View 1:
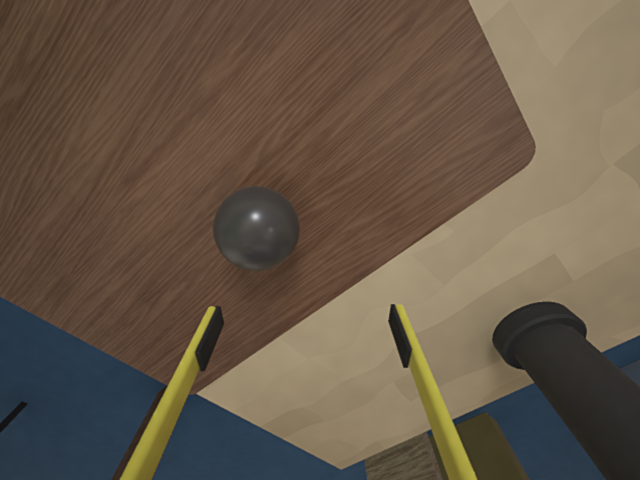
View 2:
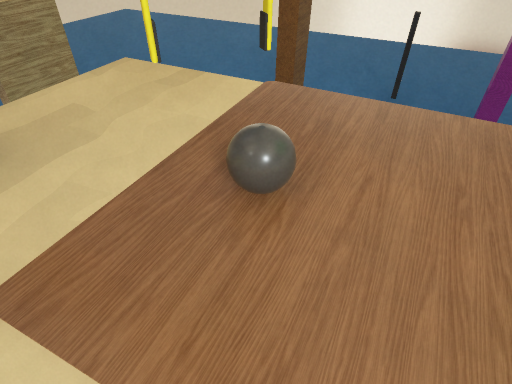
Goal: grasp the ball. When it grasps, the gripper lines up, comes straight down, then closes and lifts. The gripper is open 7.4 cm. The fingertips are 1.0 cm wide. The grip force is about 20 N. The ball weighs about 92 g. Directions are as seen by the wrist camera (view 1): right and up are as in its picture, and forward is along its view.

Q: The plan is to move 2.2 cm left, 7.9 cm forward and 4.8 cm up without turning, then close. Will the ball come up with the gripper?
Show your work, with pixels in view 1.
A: Open fingertips: (231, 219) and (331, 219)
Their height above the table: 4.2 cm
Way in: a finger hits the ball at (224, 236).
Answer: No
